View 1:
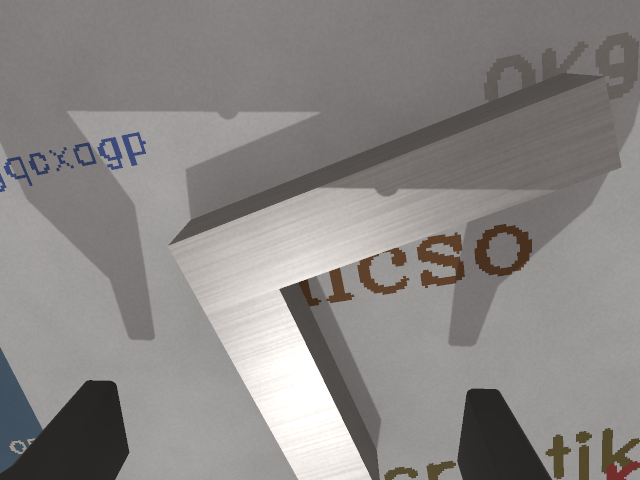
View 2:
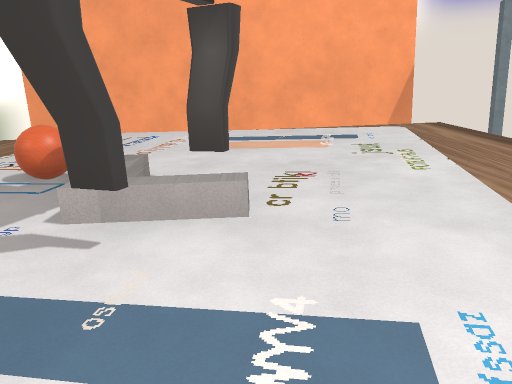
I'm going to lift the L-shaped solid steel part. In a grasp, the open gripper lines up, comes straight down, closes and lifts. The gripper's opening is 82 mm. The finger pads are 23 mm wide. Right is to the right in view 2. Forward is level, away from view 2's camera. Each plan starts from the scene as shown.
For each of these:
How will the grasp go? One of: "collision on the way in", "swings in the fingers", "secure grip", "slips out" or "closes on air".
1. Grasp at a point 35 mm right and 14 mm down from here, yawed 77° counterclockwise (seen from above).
slips out
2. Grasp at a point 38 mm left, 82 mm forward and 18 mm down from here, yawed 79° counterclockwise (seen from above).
swings in the fingers
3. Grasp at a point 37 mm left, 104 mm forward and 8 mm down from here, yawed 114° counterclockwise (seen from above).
closes on air
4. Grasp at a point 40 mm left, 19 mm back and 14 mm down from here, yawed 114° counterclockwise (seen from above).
collision on the way in
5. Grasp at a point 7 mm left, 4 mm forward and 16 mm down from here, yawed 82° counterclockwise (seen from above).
collision on the way in
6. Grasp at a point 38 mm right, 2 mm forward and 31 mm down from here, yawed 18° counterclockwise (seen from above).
collision on the way in
